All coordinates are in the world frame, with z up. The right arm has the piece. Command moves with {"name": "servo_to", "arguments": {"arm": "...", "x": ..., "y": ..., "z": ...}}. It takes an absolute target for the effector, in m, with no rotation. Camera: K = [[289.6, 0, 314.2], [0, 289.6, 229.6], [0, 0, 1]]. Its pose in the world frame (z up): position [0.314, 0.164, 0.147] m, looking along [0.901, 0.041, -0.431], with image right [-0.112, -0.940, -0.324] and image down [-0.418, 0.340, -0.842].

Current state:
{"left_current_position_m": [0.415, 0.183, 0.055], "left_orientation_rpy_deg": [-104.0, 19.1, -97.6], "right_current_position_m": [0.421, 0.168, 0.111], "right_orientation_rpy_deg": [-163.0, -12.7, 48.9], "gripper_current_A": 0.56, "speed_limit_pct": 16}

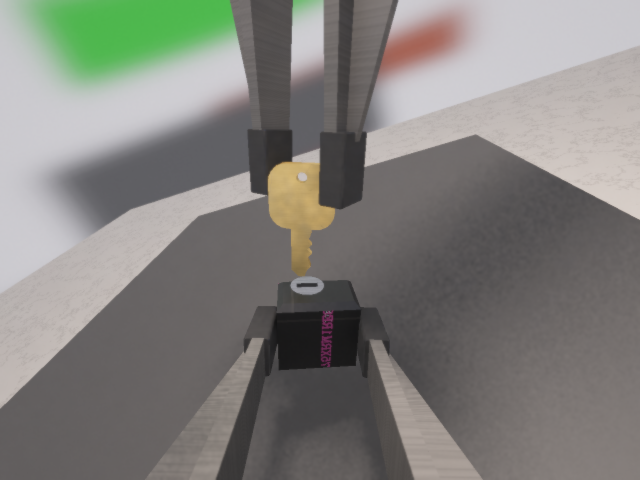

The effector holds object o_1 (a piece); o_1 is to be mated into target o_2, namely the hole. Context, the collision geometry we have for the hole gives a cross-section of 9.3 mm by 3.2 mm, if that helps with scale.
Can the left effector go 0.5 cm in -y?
{"name": "servo_to", "arguments": {"arm": "left", "x": 0.415, "y": 0.178, "z": 0.055}}
